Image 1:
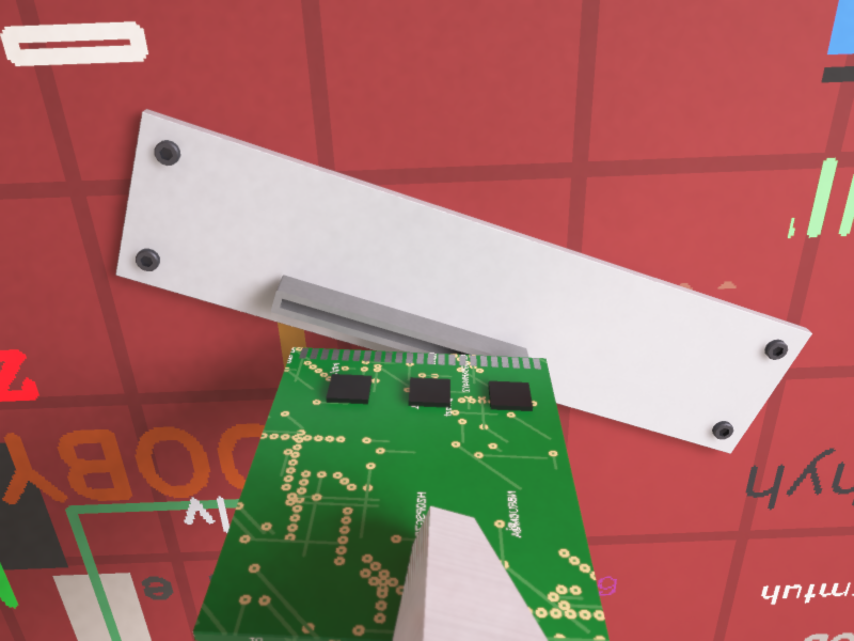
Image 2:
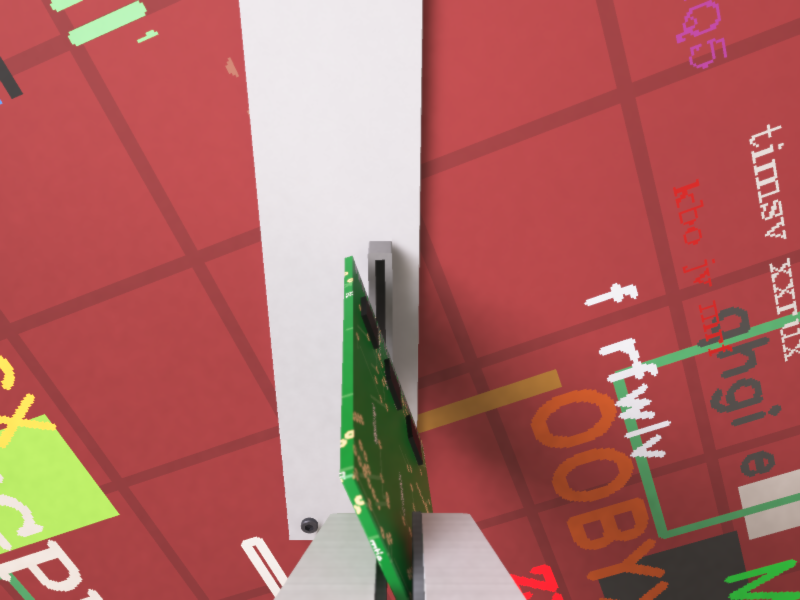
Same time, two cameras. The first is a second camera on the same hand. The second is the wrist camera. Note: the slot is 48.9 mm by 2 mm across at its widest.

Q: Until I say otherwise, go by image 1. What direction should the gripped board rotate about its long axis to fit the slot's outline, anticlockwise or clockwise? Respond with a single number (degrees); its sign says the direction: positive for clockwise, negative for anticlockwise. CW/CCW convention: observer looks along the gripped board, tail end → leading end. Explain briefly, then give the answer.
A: Across its leading end, its midline runs from (295, 350) to (543, 361)
Matched to the slot, that would run from (299, 318) to (533, 390)
So it's rolled about 17° anticlockwise
=> 17
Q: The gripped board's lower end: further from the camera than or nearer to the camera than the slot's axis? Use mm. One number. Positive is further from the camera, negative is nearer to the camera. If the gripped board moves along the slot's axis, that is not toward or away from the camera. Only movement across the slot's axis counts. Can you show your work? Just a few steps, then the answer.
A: Image 1: leading end at (419, 355), slot at (404, 339)
Image 2: leading end at (386, 357), slot at (381, 366)
Let g be the gap along the axis, d the offset away from image 1's camera, and s the offset to the right in image 1
s ≈ 2.8 mm
In image 1 it looks 3.0 mm out along the axis: 0.49 g + 0.87 d - 0.02 s = 3.0
In image 2 it looks -1.7 mm out along the axis: 0.51 g - 0.3 d - 0.8 s = -1.7
Solving: g = 2.3 mm, d = 2.2 mm
=> 2.2
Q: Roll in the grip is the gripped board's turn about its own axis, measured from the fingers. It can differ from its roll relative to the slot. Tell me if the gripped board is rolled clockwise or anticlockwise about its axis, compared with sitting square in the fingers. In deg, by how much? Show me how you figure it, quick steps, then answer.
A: Across its leading end, its midline runs from (295, 350) to (543, 361)
Square in the fingers, that would run from (299, 318) to (533, 390)
So it's rolled about 17° anticlockwise
=> 17° anticlockwise
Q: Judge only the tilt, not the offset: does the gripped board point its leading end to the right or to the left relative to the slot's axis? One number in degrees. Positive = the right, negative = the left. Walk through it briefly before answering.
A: Leading end at (419, 355)
50 mm back along its center line: (406, 563)
If it were straight, that would be at (422, 552)
The difference has a component of 16.0 px to the left
At about 7.69 px/mm, that's 16.0 / 7.69 = 2.1 mm
Its tail end leans asin(2.1 / 50) = 2° that way, so its leading end points to the right
=> 2
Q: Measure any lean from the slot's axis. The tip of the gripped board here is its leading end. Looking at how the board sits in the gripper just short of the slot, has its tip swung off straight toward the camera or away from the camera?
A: Its tip has swung 2° toward the camera.
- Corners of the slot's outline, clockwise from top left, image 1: (282, 298), (522, 369), (518, 378), (280, 307)
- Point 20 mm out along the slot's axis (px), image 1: (403, 397)
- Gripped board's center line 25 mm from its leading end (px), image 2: (393, 432)
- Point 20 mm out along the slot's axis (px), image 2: (380, 421)
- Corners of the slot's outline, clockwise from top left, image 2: (374, 260), (385, 260), (387, 457), (378, 457)
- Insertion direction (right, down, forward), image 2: [-0.01, -0.42, 0.91]
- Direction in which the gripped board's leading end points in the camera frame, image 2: [-0.07, -0.45, 0.89]
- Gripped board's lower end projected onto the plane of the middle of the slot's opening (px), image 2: (386, 352)
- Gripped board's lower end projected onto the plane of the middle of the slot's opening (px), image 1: (419, 349)
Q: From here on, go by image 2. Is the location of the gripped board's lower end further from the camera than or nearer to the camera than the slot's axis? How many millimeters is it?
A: 3.4 mm nearer
